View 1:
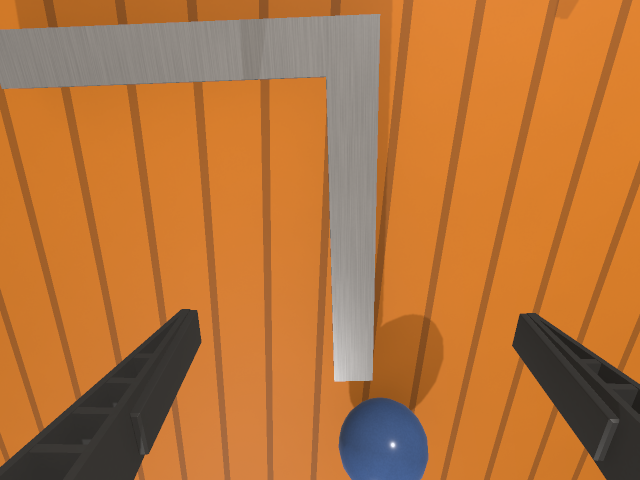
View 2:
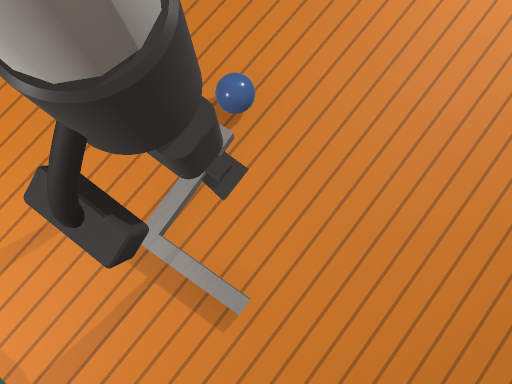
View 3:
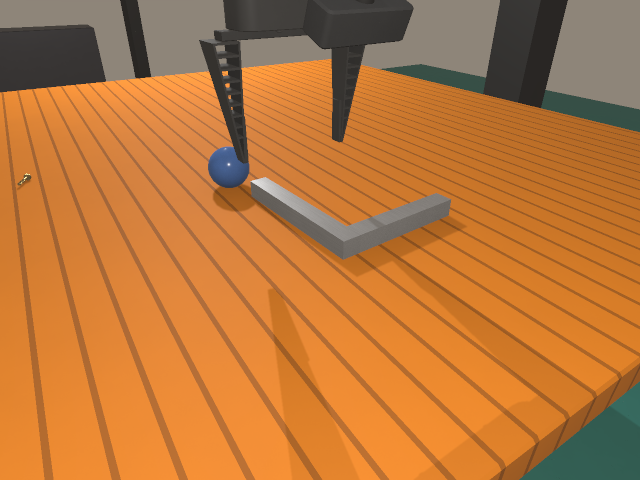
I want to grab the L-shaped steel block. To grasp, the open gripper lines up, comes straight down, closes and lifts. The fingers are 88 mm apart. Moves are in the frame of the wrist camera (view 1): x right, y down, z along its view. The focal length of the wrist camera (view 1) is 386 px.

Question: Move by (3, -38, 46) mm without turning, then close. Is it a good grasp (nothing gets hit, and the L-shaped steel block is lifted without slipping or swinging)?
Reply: Yes

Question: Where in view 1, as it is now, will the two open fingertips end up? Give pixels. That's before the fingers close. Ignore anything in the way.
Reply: (243, 205) and (463, 207)
